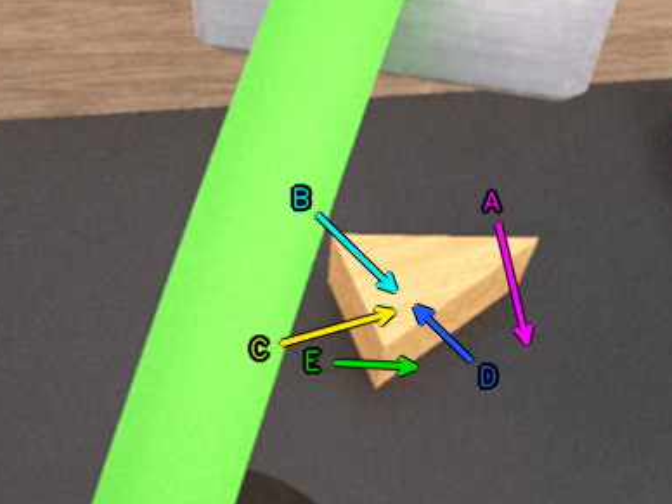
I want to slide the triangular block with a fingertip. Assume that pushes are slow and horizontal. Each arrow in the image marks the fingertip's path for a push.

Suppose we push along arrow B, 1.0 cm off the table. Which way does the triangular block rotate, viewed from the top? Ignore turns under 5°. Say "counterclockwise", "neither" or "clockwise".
counterclockwise
